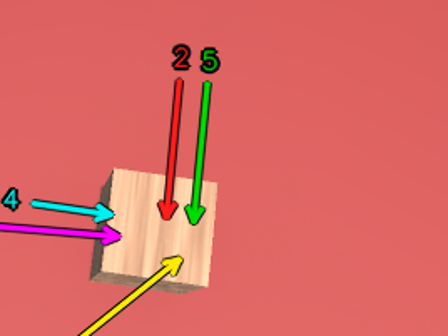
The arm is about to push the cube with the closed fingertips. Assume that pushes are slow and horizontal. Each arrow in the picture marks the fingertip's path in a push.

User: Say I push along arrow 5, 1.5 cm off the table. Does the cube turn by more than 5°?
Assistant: Yes.

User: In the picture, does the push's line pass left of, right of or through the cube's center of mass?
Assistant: Right of it

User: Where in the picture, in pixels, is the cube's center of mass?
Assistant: (149, 234)

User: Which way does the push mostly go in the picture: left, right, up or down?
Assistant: down

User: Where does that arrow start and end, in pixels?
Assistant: From (207, 83) to (193, 221)
